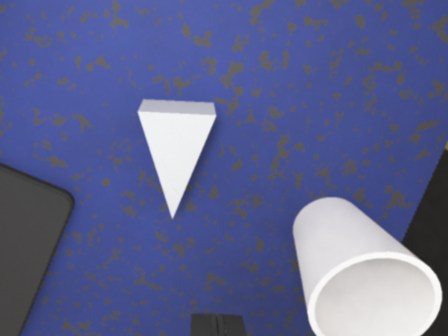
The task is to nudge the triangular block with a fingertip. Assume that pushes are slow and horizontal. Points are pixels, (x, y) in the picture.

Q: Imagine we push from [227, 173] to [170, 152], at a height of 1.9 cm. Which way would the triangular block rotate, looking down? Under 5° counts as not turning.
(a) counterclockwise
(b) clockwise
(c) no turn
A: b
